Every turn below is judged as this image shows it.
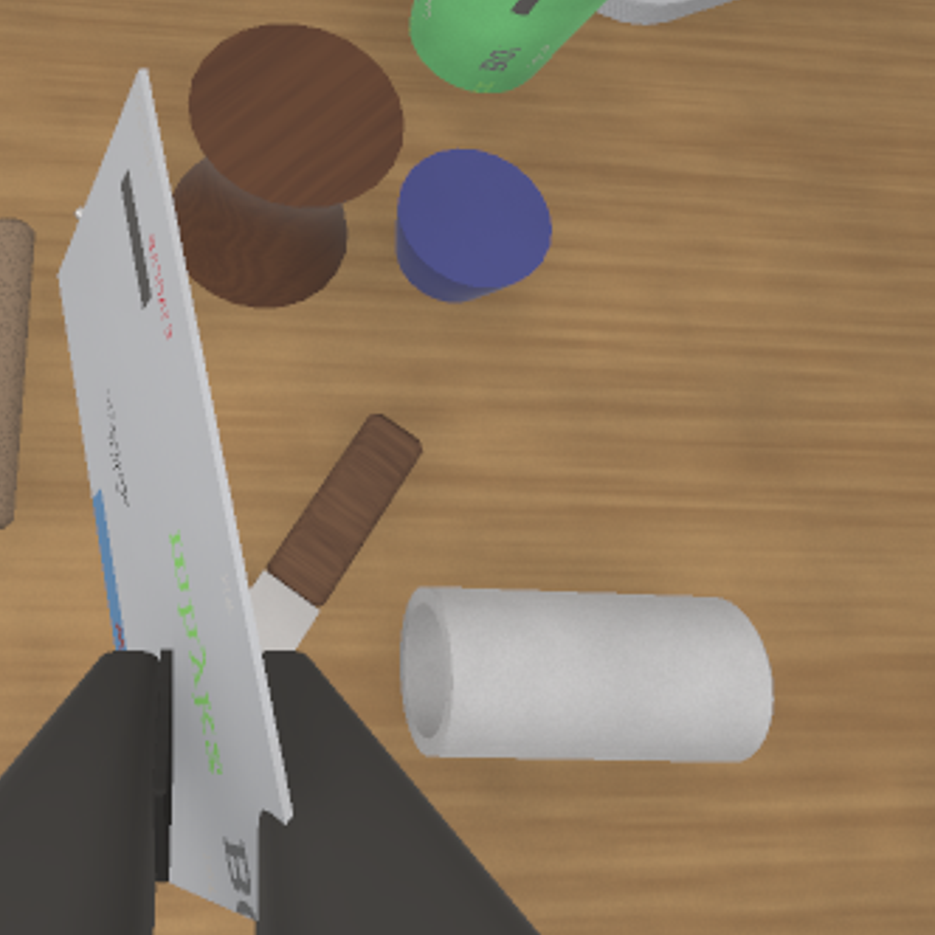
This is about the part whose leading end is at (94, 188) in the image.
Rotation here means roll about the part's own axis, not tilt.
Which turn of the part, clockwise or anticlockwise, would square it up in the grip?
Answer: anticlockwise
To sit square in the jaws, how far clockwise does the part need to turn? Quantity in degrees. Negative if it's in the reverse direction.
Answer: -17
